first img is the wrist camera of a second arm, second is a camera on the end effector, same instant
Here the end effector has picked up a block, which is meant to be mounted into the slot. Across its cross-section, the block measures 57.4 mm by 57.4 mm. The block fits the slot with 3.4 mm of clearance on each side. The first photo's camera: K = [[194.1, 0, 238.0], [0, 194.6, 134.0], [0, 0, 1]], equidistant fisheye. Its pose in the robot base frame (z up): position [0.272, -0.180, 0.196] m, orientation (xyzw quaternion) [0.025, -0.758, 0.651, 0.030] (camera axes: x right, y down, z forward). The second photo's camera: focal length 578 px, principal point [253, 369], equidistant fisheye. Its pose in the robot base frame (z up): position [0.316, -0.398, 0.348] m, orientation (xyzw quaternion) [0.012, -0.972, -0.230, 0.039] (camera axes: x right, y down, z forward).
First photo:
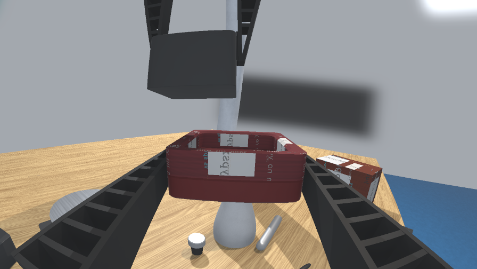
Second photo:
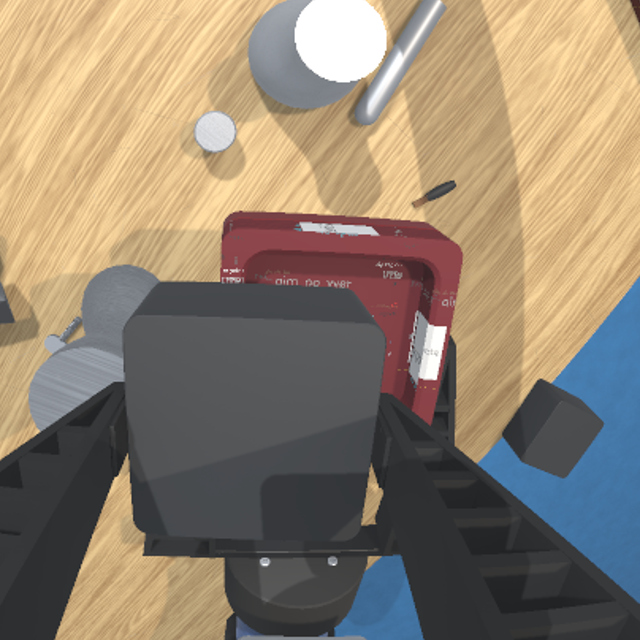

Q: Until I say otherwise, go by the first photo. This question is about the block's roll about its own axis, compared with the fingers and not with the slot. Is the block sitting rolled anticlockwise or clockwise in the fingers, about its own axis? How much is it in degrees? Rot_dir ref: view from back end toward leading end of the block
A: 0°
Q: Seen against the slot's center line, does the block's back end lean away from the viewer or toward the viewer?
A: Away
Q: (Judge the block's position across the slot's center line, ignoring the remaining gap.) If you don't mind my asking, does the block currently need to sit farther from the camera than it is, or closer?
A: closer
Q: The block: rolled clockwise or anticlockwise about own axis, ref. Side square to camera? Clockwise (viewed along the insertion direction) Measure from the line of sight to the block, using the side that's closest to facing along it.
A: Clockwise
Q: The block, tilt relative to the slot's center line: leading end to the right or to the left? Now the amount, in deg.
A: Right, 1°
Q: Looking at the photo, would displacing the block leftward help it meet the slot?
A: No
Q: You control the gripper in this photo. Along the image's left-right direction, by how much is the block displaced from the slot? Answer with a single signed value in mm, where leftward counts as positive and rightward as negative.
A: +29.9 mm
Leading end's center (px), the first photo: [197, 93]
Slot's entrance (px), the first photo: [236, 138]
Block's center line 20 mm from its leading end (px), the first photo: [198, 67]
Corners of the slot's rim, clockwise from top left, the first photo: [180, 146], [201, 130], [272, 133], [291, 150]
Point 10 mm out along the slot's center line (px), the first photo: [237, 125]
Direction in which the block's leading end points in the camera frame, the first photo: [0.00, 1.00, 0.05]
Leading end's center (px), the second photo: [251, 381]
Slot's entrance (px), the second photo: [337, 348]
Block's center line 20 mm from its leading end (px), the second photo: [251, 411]
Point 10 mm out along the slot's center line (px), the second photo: [341, 361]
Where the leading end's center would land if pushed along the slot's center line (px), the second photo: [248, 337]
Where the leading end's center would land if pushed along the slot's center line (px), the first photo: [196, 136]
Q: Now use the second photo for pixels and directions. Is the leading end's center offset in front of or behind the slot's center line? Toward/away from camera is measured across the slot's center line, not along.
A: In front
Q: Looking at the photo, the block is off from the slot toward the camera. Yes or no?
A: Yes
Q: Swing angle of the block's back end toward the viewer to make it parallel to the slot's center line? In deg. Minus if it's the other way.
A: -7
